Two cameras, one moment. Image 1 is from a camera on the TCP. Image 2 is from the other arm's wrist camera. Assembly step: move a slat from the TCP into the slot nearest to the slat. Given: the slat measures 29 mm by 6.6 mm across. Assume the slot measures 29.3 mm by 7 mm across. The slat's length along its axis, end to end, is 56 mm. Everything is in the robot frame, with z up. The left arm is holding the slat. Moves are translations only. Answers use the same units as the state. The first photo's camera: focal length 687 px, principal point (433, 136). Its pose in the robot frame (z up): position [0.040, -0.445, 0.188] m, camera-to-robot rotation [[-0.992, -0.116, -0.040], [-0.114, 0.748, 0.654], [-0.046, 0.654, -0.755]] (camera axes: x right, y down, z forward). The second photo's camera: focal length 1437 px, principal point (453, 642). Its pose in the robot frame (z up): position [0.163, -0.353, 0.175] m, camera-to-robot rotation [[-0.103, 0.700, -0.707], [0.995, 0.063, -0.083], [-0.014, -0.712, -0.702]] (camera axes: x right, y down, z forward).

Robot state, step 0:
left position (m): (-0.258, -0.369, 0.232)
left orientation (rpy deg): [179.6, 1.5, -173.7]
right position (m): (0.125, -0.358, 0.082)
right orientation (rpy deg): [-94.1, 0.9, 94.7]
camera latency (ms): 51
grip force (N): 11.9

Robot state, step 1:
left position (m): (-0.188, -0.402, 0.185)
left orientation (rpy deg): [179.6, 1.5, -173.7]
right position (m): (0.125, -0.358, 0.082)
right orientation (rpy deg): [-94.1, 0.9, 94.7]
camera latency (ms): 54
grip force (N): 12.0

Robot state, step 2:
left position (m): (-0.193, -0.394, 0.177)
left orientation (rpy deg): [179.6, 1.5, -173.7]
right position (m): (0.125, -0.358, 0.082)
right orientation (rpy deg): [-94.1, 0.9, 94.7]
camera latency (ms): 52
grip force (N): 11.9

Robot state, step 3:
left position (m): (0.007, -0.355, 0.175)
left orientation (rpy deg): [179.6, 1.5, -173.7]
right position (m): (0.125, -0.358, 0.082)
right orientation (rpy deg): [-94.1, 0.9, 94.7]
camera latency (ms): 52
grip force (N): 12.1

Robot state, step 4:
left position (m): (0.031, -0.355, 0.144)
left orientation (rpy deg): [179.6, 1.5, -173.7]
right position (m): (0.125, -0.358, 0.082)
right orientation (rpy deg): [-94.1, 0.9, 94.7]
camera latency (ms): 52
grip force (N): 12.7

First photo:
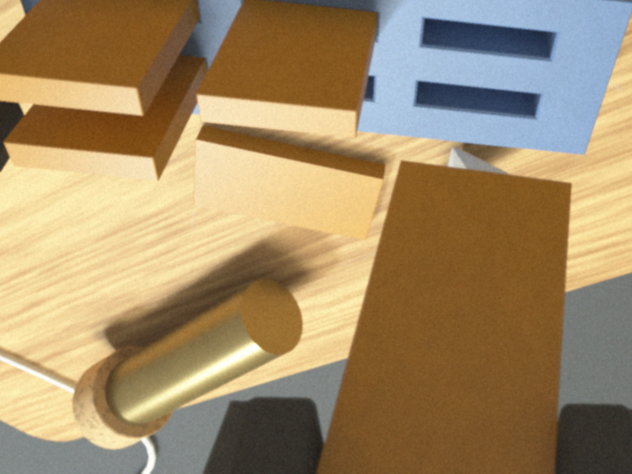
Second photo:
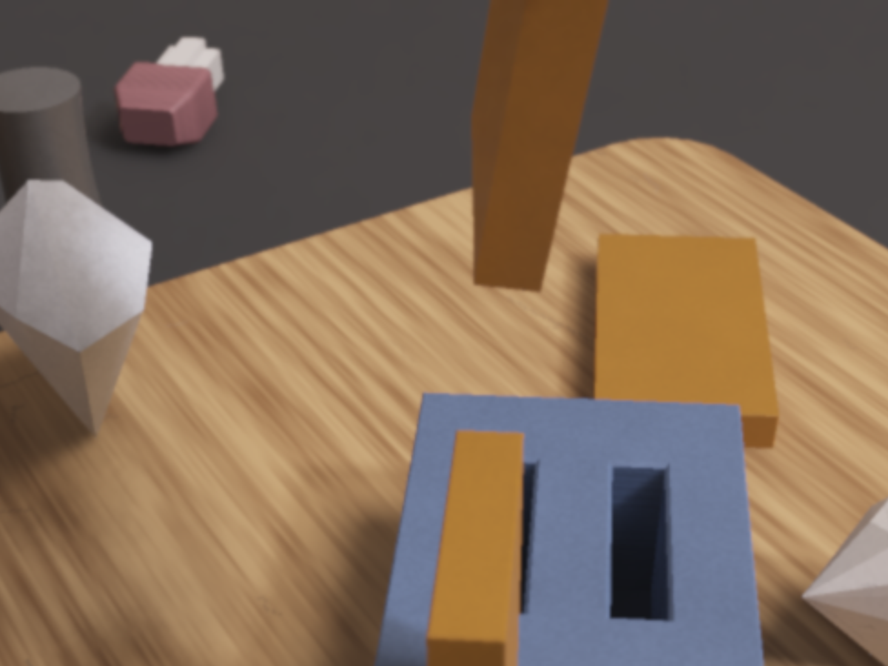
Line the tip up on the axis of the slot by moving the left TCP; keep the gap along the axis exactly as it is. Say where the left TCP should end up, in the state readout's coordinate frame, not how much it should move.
(0.030, -0.355, 0.144)
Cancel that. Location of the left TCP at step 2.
(-0.193, -0.394, 0.177)
